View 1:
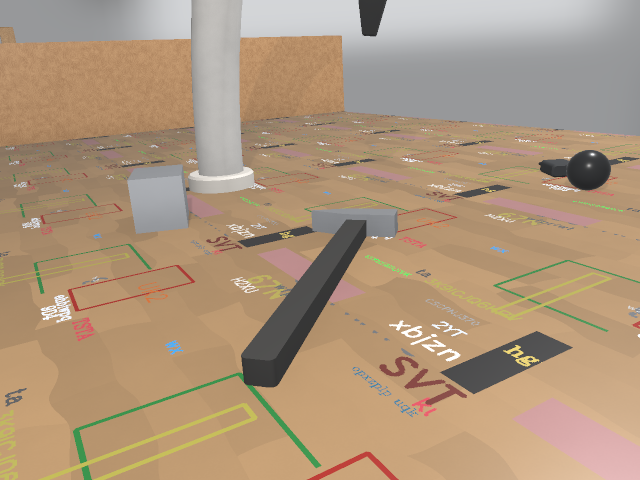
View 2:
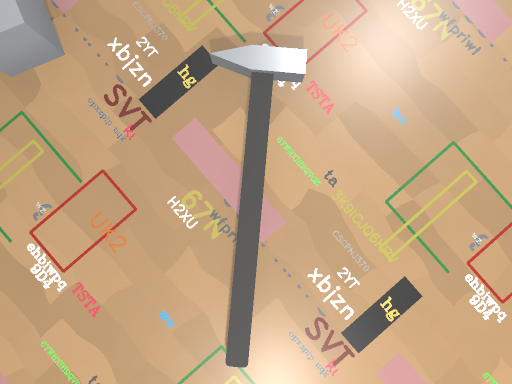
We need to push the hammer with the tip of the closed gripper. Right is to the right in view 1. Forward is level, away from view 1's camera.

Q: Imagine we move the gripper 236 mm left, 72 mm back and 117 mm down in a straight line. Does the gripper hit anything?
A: No
